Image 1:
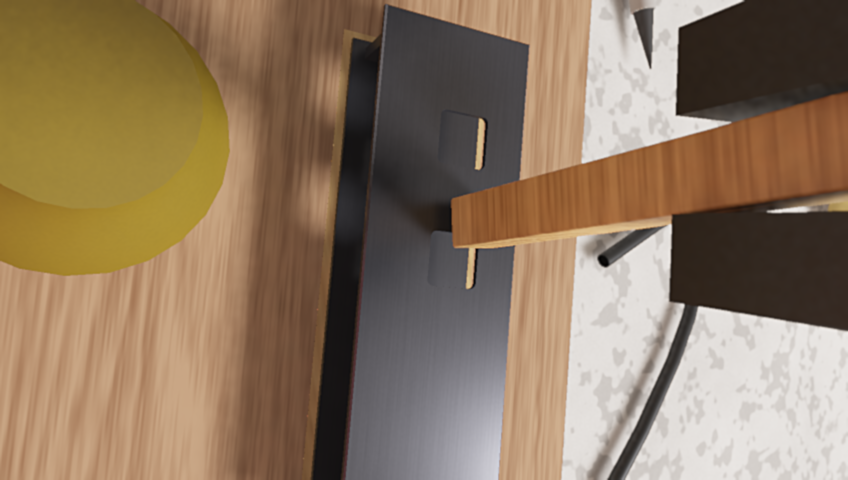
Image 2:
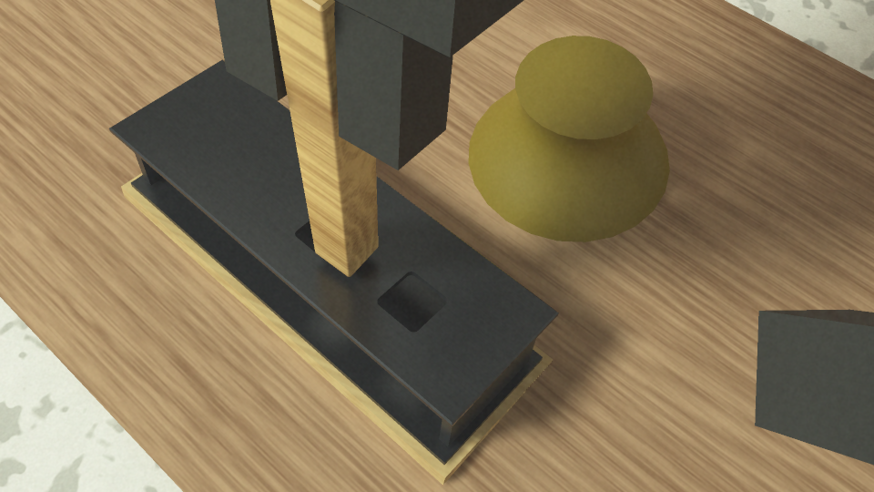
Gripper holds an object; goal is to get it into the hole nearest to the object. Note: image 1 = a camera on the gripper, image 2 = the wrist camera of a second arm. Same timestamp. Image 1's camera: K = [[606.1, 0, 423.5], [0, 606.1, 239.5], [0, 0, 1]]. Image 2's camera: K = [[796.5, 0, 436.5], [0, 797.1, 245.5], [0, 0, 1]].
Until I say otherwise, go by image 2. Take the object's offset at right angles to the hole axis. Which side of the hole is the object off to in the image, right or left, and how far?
Right, 4.1 mm

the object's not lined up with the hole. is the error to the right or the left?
to the right

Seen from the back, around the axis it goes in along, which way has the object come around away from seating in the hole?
Counterclockwise

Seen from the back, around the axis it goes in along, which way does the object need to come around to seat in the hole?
Clockwise

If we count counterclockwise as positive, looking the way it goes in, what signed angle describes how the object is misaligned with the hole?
5°

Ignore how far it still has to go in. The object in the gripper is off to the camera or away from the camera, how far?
To the camera, 7.8 mm.

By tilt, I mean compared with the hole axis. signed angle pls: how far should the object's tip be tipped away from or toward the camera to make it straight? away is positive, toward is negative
-7°

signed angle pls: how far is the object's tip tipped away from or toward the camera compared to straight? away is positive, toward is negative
+7°

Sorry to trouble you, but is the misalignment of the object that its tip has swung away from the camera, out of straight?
Yes
